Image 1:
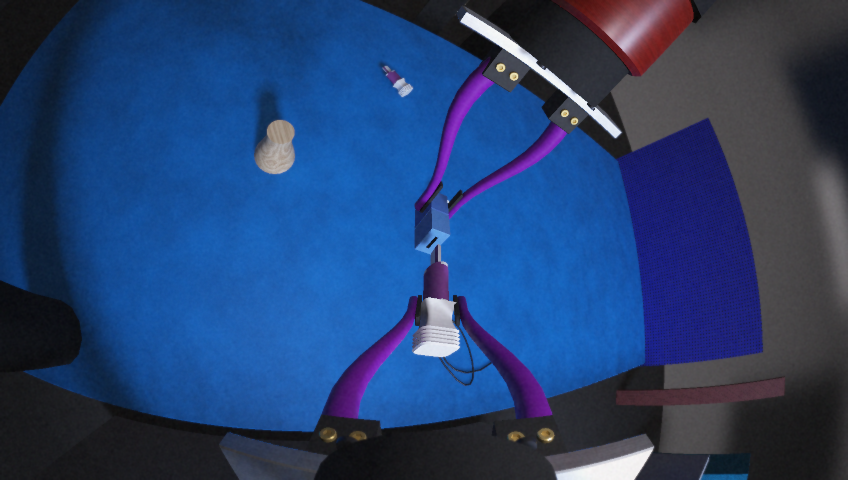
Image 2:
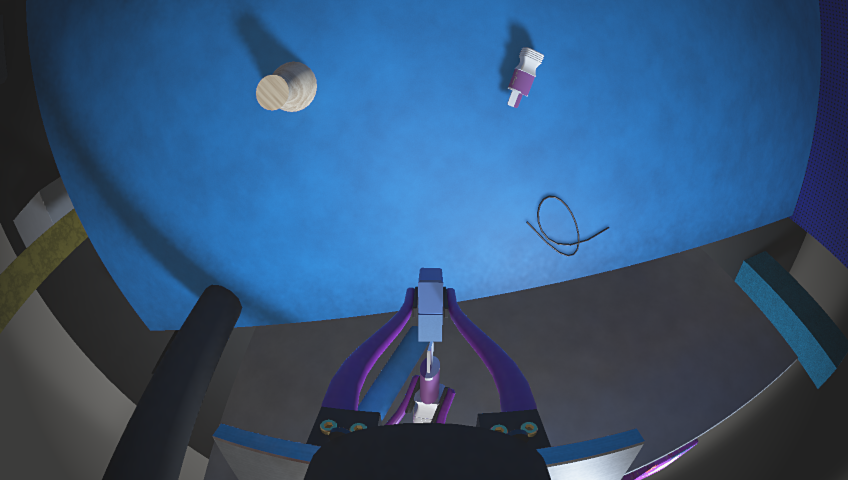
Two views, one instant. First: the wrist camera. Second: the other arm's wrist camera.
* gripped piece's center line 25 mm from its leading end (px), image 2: (429, 377)
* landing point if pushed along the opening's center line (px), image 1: (435, 239)
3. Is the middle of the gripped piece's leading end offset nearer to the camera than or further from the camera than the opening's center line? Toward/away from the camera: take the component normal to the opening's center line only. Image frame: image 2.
nearer
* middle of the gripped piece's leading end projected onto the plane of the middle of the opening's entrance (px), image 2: (430, 335)
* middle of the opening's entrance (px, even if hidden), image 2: (430, 332)
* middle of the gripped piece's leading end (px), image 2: (430, 346)
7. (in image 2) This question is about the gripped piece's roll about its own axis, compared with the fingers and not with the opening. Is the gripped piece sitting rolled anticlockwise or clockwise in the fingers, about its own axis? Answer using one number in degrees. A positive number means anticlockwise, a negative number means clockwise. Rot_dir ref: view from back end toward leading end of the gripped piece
-23
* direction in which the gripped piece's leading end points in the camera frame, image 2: [0.00, -0.96, -0.28]
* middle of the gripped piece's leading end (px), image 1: (435, 248)
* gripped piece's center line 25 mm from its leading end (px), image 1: (435, 284)
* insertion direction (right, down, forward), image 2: [0.00, -0.98, -0.22]
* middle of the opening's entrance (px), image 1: (431, 242)
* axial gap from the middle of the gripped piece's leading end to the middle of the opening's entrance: 7.5 mm
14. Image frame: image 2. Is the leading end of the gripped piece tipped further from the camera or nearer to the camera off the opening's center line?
nearer
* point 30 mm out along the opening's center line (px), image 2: (429, 371)
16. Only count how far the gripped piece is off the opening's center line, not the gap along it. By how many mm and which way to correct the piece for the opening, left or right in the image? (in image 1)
2.2 mm left
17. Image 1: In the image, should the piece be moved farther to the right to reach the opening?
No
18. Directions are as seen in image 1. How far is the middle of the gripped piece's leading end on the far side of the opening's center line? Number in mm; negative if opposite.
-3.2
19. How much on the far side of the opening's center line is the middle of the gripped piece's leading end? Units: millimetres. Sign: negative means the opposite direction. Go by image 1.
-3.2
